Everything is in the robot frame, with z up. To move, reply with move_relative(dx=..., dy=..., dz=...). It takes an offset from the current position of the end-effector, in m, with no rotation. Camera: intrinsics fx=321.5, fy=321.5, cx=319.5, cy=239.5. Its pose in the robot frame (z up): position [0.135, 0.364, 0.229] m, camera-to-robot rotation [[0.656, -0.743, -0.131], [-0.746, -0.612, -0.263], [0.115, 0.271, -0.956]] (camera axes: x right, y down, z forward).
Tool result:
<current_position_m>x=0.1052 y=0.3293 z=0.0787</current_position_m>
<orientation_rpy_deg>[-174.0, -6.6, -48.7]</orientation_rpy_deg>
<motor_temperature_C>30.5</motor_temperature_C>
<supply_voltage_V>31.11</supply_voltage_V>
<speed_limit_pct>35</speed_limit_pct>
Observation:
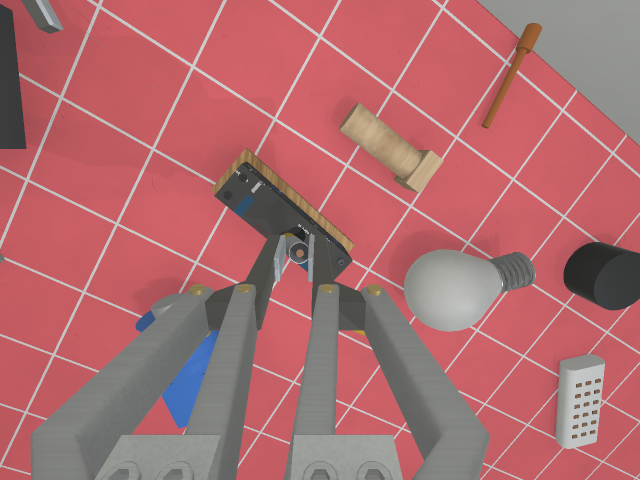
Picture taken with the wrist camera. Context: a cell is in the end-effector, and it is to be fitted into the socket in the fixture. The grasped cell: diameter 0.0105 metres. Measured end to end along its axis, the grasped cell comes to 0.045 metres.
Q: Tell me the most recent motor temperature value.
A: 30.5 C
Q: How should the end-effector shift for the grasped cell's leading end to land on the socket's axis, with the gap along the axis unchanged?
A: move_relative(dx=0.0055, dy=-0.0038, dz=0.0000)
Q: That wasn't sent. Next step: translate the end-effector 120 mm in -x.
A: move_relative(dx=-0.1200, dy=0.0000, dz=0.0000)
